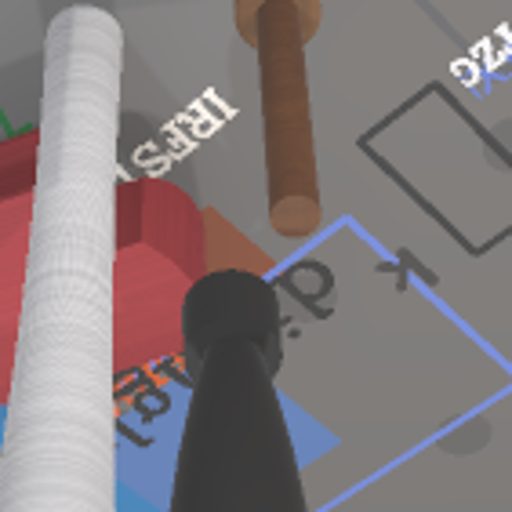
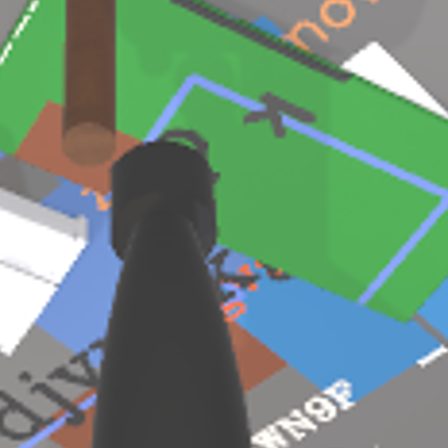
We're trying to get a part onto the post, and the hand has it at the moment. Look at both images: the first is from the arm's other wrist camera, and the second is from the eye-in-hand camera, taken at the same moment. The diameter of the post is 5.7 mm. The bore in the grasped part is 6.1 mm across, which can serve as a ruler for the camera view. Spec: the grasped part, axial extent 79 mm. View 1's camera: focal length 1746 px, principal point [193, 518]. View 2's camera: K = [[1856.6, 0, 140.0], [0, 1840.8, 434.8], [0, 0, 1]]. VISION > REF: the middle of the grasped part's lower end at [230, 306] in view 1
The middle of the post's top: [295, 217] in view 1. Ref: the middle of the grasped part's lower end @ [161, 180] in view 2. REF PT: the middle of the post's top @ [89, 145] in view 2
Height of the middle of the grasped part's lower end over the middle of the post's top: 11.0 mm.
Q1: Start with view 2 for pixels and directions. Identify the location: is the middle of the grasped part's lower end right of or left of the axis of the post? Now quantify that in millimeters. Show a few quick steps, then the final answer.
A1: Leading end at [161, 180], post at [89, 145]
Gap along the axis ≈ 11.0 mm
Pushed straight on, it lands at [159, 115]
Its miss has a component of 70.6 px right
Scale that way ≈ 9.6 px/mm
Offset = 70.6 / 9.6 = 7.4 mm
Answer: right, 7.4 mm
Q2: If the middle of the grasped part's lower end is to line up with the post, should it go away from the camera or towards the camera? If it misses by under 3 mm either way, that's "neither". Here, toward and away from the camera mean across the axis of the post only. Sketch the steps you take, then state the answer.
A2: View 2: leading end at [161, 180], post at [89, 145]
View 1: leading end at [230, 306], post at [295, 217]
Let g be the gap along the axis, d the offset away from view 2's camera, and s the offset to the right in view 2
s ≈ 7.4 mm
In view 2 it looks 3.4 mm out along the axis: 0.6 g + 0.8 d - 0.03 s = 3.4
In view 1 it looks 8.8 mm out along the axis: 0.59 g - 0.81 d - 0.09 s = 8.8
Solving: g = 11.0 mm, d = -3.7 mm
Answer: away
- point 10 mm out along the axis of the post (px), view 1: [300, 272]
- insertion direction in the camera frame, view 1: [-0.01, -0.71, 0.70]
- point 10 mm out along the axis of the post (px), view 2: [88, 204]
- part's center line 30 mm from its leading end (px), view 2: [169, 390]
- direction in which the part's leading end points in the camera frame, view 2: [-0.02, -0.72, 0.70]
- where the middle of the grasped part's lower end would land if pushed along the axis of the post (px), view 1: [228, 245]
